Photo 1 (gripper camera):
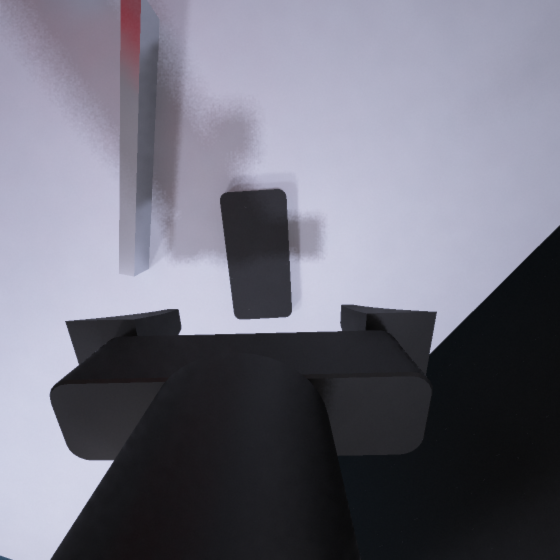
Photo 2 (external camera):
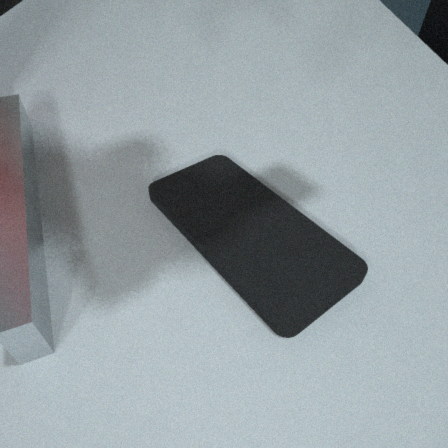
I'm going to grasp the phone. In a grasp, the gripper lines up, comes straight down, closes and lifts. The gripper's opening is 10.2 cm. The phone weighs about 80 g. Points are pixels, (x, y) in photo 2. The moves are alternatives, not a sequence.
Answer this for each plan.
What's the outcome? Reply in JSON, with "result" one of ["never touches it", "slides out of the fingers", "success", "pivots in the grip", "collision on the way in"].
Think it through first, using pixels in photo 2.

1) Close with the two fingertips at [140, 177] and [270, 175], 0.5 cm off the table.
Way in: clear.
The fingers overlap it by 0.4 cm from their tips.
They meet a corner or a slope.
That's too steep for friction to hold.
Answer: {"result": "slides out of the fingers"}

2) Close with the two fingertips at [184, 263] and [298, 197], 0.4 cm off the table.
Way in: clear.
The fingers overlap it by 0.5 cm from their tips.
Width at the pads: 7.2 cm
Once gripped, the pads press on it head-on.
Weight: about 80 g
Center of mass: [246, 227], 0.0 cm horizontally from the middle of where it's gripped
The pads can hold that.
Answer: {"result": "success"}

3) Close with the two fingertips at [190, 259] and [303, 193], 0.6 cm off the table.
Way in: clear.
The fingers overlap it by 0.4 cm from their tips.
Width at the pads: 7.2 cm
Once gripped, the pads press on it head-on.
Weight: about 80 g
Center of mass: [246, 227], 0.0 cm horizontally from the middle of where it's gripped
The pads can hold that.
Answer: {"result": "success"}

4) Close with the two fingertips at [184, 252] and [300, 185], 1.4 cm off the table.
Way in: clear.
Between the pads: nothing. They close 0.5 cm short of it.
Answer: {"result": "never touches it"}

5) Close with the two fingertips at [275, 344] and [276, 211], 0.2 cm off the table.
Way in: a finger hits the phone at [269, 204].
Answer: {"result": "collision on the way in"}
